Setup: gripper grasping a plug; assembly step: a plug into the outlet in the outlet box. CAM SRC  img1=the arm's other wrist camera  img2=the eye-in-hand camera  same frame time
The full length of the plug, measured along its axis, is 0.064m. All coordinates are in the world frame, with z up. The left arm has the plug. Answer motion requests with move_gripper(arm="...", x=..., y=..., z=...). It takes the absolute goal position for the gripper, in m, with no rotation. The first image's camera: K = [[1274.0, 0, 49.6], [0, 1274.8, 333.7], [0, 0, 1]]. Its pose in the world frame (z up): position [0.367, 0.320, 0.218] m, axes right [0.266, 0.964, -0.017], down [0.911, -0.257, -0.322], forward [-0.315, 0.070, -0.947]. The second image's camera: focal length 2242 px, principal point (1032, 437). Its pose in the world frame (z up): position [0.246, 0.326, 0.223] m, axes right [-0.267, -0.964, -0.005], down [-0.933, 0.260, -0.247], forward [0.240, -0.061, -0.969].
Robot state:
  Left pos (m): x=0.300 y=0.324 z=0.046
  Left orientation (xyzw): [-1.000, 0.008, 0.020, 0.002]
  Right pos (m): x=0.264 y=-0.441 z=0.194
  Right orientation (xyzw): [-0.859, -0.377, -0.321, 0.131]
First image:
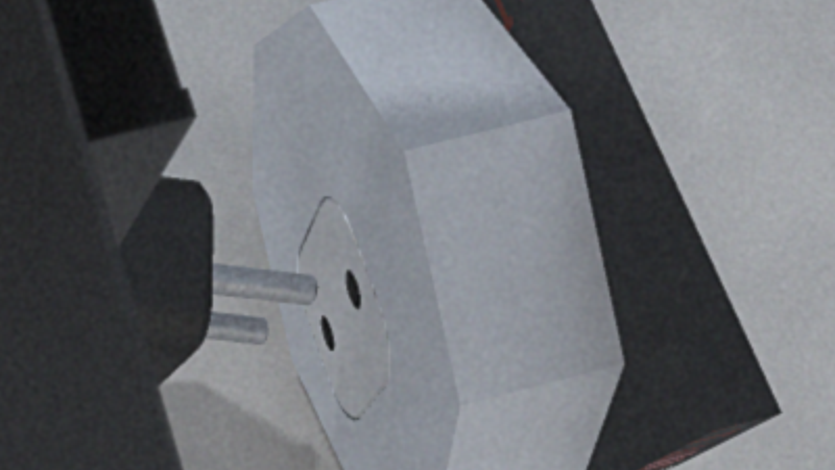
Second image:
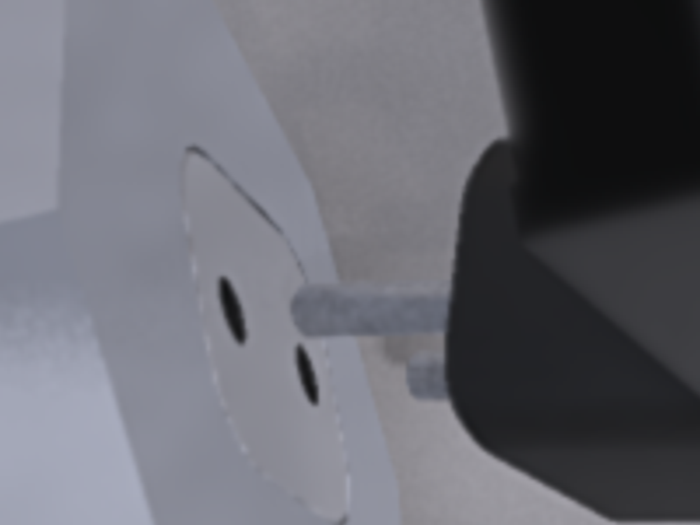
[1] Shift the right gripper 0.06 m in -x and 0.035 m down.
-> move_gripper(arm="right", x=0.204, y=-0.441, z=0.159)
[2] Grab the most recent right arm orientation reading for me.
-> [-0.859, -0.377, -0.321, 0.131]
